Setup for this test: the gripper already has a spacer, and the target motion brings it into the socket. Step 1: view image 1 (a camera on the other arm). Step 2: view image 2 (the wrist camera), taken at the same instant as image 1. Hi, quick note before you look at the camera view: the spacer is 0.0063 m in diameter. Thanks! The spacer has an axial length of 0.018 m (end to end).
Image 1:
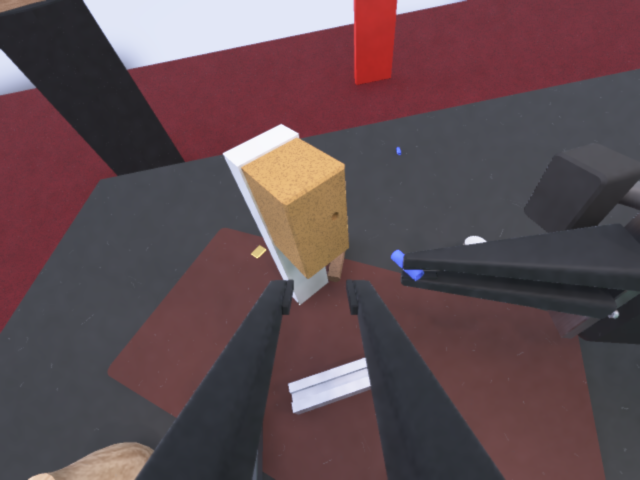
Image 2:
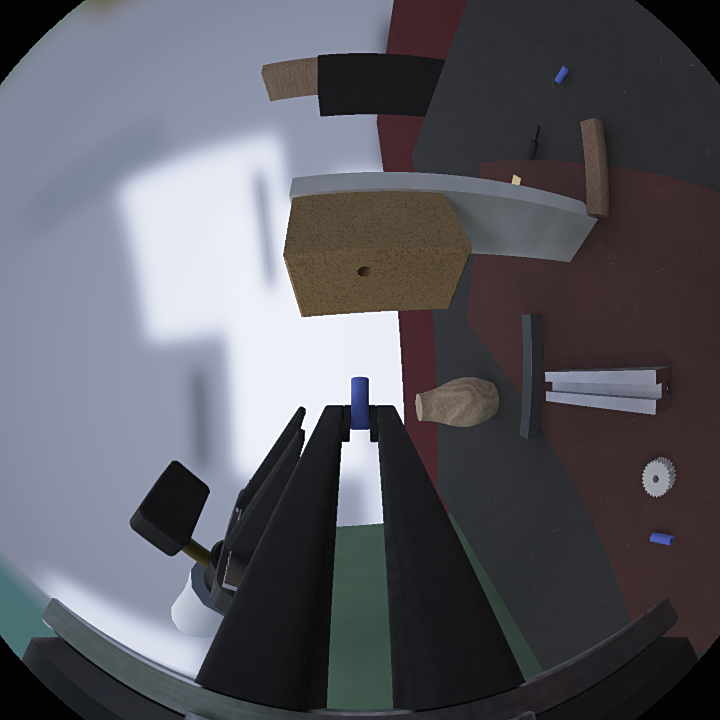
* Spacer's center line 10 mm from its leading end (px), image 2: (359, 407)
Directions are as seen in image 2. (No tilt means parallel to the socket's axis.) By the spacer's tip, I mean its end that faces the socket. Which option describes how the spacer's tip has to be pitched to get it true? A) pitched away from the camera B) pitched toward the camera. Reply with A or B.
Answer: A
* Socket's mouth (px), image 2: (364, 271)
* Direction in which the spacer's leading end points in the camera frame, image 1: [-0.50, -0.58, 0.64]
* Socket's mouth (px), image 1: (335, 216)
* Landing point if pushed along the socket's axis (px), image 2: (351, 272)
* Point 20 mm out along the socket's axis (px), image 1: (355, 231)
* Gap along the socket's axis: 51.4 mm
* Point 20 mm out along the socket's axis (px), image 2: (369, 306)
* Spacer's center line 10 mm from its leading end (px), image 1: (408, 266)
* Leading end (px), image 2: (359, 378)
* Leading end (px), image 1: (395, 254)
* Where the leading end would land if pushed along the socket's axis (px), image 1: (334, 209)
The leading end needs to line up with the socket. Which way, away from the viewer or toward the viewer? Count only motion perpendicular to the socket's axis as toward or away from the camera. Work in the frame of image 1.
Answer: Away
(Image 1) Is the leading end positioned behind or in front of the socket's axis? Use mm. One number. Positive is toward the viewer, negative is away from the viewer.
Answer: 5.2
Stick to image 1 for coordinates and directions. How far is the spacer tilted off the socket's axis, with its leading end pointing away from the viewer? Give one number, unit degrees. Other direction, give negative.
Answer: 8
